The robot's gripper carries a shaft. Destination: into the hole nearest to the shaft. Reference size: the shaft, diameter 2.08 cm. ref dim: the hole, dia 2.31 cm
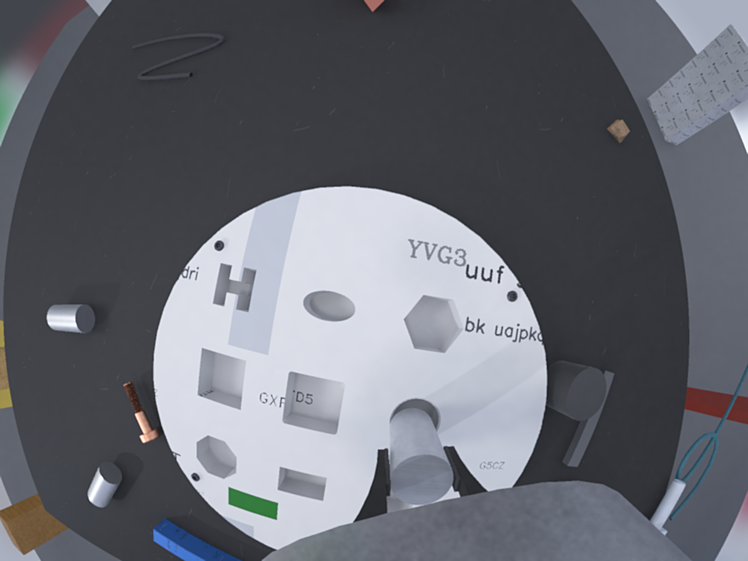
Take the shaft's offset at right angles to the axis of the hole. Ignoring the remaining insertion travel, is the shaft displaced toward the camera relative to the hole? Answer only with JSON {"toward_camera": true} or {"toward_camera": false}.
{"toward_camera": false}

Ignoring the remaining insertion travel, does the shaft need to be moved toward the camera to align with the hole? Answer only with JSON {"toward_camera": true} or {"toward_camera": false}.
{"toward_camera": true}

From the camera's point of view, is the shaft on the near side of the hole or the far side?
The far side.

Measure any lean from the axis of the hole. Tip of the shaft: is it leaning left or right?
Right.

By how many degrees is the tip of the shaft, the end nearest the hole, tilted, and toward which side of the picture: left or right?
2° to the right

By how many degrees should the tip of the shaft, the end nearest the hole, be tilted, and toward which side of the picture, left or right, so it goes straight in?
2° to the left

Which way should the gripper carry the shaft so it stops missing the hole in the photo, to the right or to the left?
It should carry it to the right.

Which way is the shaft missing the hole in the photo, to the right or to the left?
It's missing it to the left.

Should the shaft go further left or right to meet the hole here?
right
